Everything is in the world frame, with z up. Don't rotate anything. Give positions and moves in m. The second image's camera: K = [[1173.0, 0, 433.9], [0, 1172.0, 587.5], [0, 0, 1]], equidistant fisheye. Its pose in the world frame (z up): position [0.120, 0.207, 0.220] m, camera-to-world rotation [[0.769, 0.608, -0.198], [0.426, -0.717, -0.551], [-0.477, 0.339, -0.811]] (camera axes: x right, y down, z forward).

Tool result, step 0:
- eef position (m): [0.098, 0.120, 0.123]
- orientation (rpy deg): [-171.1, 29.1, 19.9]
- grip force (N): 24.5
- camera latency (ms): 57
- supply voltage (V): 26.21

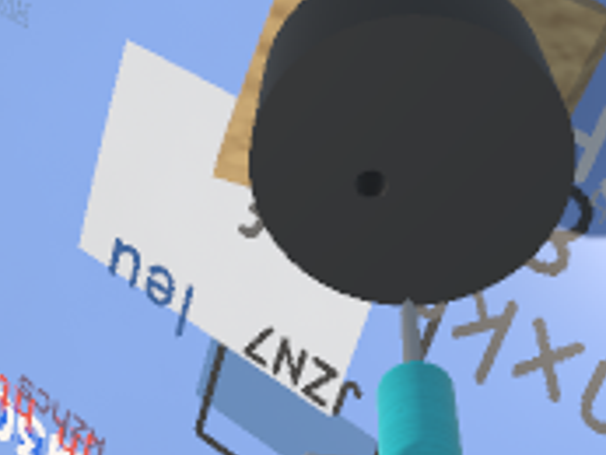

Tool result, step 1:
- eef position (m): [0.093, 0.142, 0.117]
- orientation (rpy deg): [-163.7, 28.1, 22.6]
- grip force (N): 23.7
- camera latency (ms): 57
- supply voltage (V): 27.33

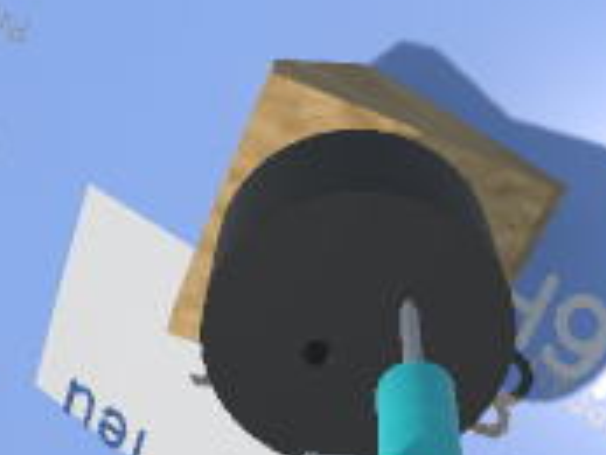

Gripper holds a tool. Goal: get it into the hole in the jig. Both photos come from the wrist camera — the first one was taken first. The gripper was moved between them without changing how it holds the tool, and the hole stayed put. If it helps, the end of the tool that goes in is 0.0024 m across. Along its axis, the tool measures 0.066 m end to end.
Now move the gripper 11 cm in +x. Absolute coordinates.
[0.203, 0.142, 0.117]
